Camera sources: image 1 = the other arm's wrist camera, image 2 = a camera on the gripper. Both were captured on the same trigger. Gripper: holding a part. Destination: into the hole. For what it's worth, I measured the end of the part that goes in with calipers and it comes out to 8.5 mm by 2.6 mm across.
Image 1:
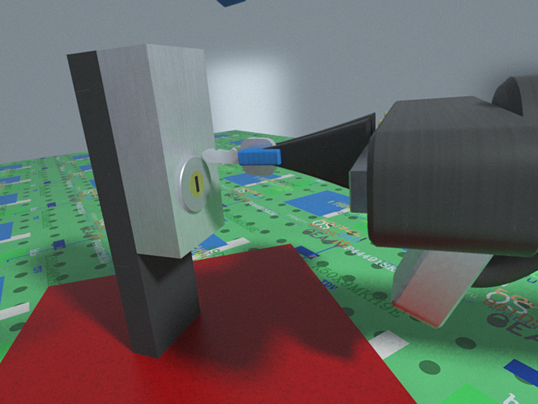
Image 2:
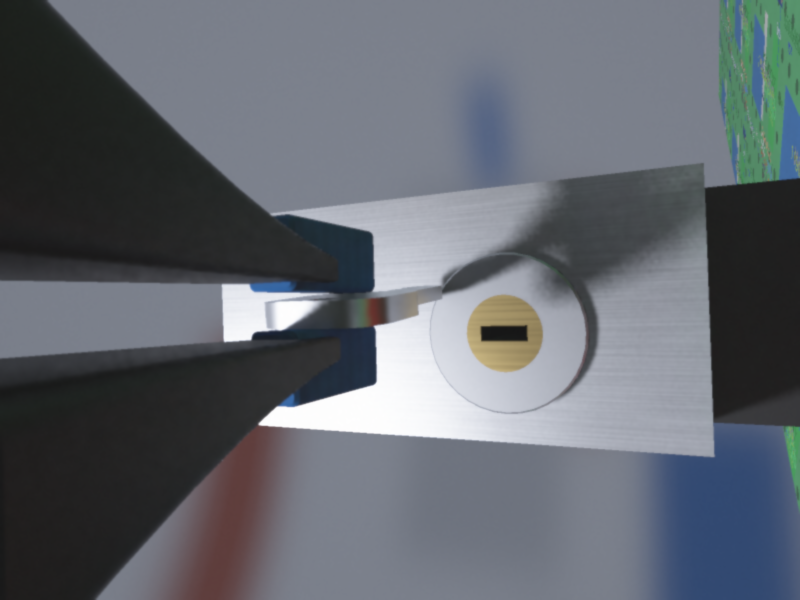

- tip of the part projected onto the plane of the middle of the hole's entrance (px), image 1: (201,154)
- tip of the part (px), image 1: (203,154)
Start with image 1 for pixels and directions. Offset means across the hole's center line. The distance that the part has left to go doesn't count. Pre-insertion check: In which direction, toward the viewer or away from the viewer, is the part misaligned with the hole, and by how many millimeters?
Away from the viewer, 4.6 mm
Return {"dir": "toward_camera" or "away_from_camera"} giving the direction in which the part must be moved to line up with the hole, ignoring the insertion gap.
{"dir": "toward_camera"}
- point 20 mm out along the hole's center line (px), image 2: (469,342)
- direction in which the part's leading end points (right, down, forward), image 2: [0.39, -0.08, 0.92]
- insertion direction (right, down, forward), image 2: [0.43, -0.02, 0.90]
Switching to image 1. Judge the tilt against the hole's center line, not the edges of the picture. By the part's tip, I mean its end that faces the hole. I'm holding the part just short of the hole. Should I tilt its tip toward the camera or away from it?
Toward the camera.
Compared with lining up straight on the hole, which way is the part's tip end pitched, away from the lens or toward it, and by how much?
Away from the lens, 3°
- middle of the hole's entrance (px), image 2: (503,333)
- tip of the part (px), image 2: (426,292)
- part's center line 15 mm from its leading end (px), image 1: (227,155)
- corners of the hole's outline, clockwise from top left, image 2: (480,325), (527,325), (527,341), (481,341)
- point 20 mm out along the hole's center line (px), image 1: (230,185)
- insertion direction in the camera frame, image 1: [-0.93, -0.04, 0.37]
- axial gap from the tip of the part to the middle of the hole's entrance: 1.4 mm
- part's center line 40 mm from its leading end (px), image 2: (320,313)
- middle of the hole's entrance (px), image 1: (197,184)
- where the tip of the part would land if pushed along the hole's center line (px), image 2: (429,292)
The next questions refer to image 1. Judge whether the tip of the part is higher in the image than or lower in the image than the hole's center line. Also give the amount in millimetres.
higher, 16.3 mm
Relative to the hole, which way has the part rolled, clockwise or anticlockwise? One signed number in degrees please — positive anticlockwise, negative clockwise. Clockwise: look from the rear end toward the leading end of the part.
0
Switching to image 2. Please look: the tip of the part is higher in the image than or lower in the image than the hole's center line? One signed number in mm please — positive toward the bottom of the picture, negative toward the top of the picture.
-9.5
